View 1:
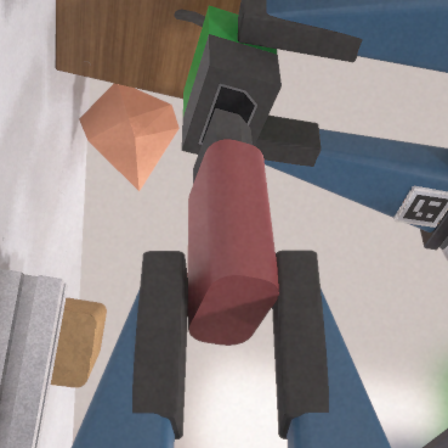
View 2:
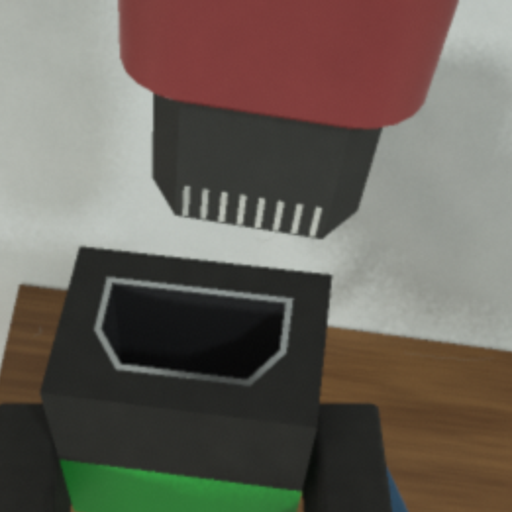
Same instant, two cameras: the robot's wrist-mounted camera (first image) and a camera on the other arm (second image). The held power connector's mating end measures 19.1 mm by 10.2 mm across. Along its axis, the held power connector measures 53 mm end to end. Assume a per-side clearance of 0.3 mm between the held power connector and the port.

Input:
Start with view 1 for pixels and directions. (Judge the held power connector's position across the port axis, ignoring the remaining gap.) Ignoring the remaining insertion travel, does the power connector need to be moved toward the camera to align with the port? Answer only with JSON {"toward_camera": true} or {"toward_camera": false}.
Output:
{"toward_camera": false}

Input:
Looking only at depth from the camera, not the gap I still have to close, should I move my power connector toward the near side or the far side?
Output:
Toward the far side.

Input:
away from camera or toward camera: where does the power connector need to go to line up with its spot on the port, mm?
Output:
away from camera, 6 mm

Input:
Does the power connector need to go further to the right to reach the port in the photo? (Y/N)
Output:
Y

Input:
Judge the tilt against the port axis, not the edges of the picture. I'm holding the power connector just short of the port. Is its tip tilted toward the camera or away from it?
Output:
Away from the camera.
